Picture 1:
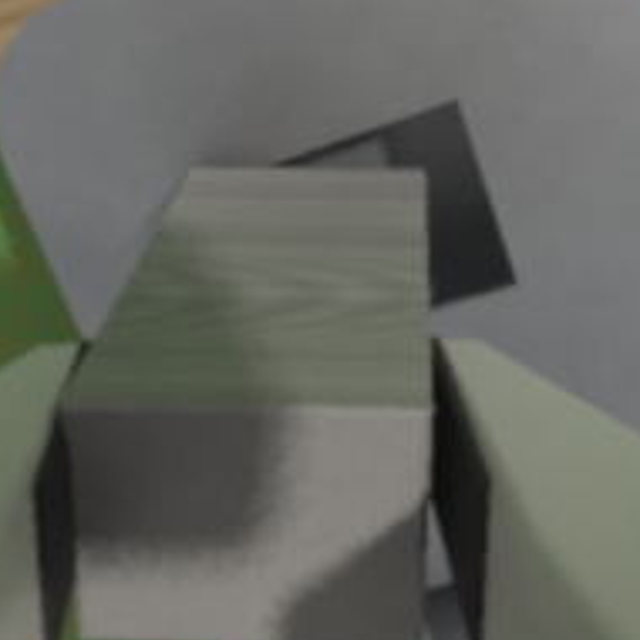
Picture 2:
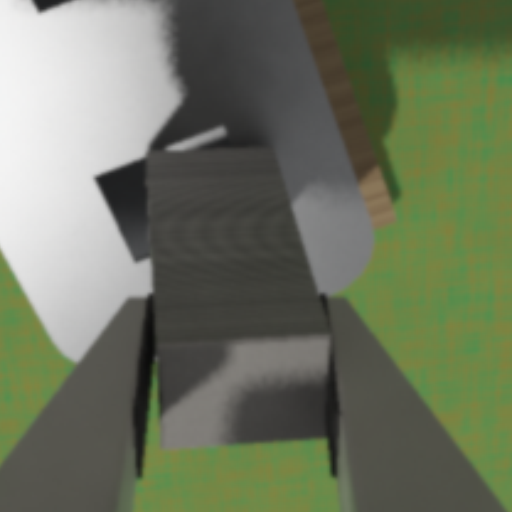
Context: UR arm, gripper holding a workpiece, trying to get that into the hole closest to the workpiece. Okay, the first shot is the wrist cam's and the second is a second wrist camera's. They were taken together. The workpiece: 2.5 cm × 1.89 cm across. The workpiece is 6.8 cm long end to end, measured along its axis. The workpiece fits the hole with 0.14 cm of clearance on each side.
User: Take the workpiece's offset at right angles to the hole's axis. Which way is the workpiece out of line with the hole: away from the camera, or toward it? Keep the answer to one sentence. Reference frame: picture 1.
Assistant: It is out of line away from the camera.
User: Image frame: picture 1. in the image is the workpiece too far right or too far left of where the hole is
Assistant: too far left
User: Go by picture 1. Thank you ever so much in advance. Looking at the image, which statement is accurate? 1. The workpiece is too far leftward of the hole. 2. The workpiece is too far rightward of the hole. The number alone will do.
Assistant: 1
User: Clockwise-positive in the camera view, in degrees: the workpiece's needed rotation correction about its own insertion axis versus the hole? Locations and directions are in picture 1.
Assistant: -20°
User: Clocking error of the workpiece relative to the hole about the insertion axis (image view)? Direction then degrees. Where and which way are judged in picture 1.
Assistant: CW 20 deg
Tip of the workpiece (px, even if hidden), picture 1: (308, 252)
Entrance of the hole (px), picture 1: (367, 235)
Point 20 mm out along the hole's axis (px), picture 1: (361, 291)
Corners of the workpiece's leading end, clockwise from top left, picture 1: (197, 170), (420, 173), (415, 330), (202, 326)
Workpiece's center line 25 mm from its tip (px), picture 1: (291, 327)
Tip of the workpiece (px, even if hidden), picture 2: (210, 190)
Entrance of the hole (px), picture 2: (177, 196)
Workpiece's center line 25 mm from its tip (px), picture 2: (220, 251)
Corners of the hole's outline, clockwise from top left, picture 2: (92, 176), (223, 126), (260, 216), (134, 263)
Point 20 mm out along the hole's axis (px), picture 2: (183, 244)
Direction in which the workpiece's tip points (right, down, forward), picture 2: [-0.11, -0.46, 0.88]
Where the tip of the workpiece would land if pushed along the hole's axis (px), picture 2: (209, 188)
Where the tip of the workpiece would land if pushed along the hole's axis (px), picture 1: (308, 248)
